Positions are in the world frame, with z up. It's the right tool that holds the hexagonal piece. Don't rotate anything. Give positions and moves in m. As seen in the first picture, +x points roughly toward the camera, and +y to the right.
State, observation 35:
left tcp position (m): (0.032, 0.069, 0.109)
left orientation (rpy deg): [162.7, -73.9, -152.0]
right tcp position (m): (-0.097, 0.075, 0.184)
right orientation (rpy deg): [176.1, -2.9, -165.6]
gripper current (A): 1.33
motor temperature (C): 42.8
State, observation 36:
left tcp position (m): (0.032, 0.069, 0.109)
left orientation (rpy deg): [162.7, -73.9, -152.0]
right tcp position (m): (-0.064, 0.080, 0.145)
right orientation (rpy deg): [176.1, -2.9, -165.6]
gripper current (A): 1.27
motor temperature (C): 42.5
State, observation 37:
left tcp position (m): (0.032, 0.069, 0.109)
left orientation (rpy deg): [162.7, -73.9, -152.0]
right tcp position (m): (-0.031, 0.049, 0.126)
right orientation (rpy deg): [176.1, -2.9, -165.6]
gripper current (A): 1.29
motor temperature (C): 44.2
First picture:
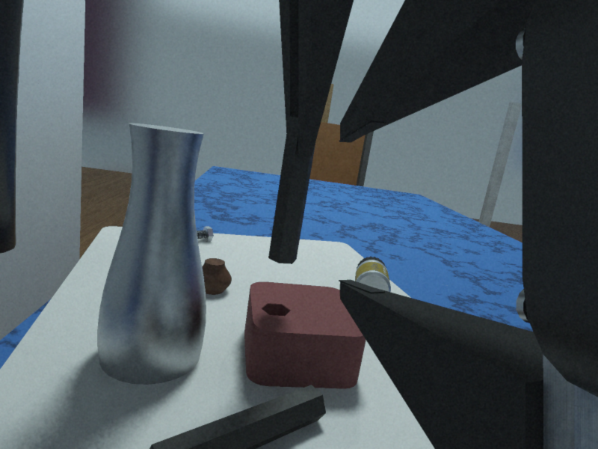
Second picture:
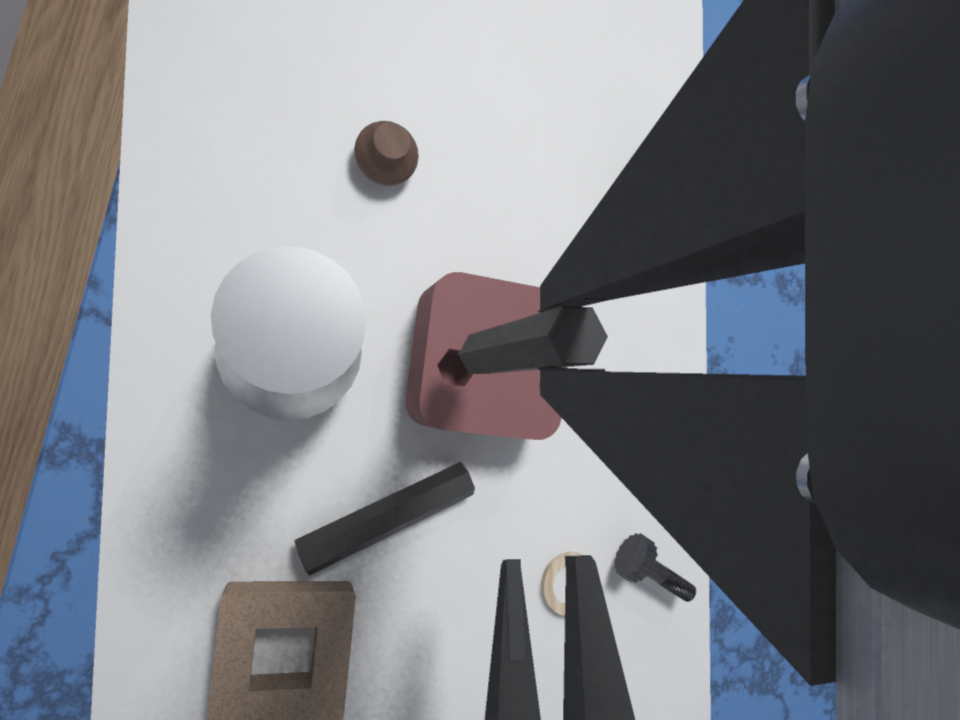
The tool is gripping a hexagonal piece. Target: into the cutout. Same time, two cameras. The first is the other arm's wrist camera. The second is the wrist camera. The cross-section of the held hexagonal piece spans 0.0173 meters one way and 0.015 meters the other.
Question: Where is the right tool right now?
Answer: (-0.031, 0.049, 0.126)

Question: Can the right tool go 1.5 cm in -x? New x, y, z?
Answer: (-0.046, 0.049, 0.126)
